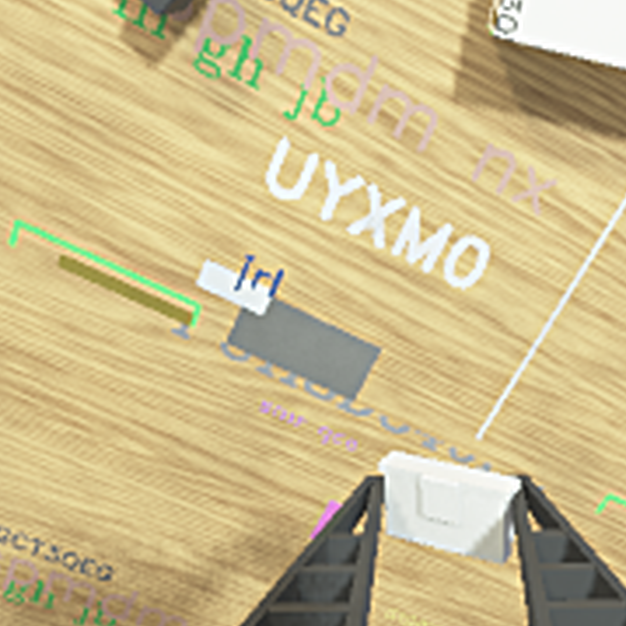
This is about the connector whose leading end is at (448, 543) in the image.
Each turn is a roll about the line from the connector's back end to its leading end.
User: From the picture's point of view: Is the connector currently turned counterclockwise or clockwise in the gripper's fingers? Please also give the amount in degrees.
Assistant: clockwise, 26 deg
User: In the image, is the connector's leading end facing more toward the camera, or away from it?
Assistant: away
